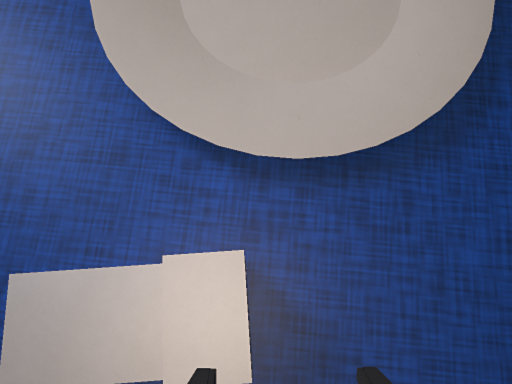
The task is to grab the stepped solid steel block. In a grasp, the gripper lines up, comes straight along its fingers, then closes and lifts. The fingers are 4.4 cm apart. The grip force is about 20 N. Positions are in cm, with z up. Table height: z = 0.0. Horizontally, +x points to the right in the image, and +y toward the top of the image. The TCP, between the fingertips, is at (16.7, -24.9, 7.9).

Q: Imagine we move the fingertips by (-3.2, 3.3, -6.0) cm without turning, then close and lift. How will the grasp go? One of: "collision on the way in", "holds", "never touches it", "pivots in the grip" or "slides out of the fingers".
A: holds

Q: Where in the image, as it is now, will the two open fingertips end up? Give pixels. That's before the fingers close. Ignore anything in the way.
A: (161, 282) and (253, 281)

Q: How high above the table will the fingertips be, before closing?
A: 1.9 cm

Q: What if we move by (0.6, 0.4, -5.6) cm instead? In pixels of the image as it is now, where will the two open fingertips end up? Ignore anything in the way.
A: (241, 347) and (339, 346)
